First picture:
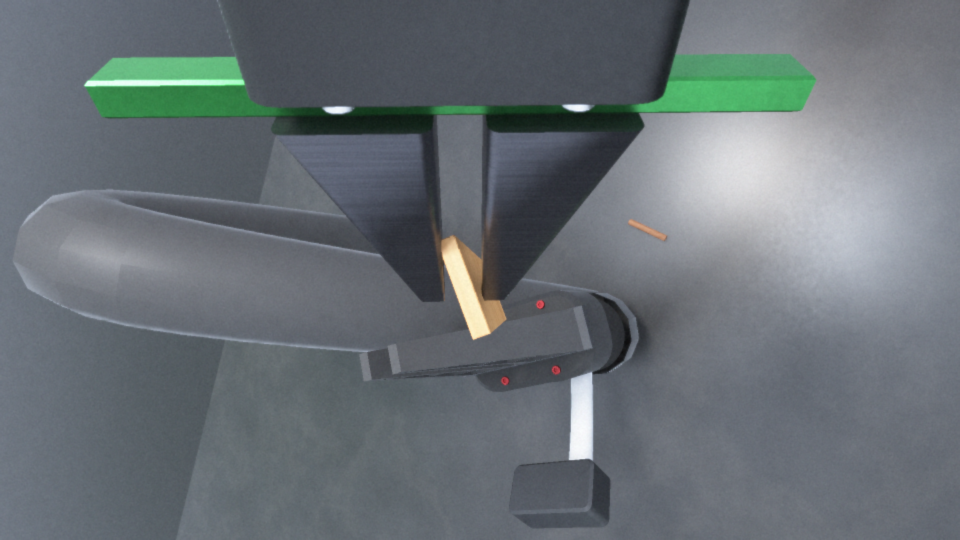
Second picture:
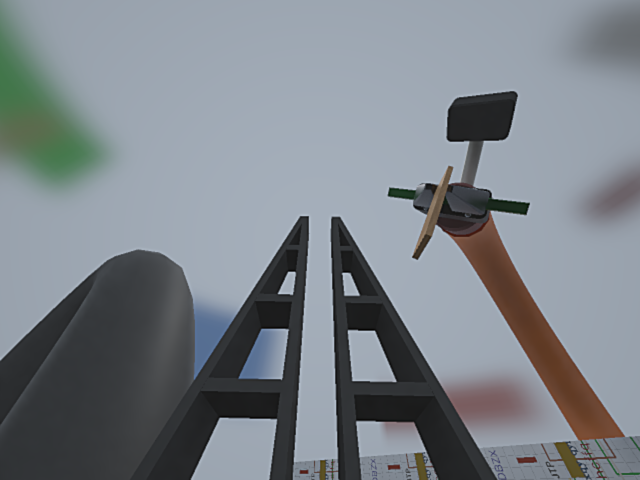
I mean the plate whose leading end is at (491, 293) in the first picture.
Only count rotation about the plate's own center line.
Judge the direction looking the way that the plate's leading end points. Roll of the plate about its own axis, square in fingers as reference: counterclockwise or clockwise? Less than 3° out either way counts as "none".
counterclockwise
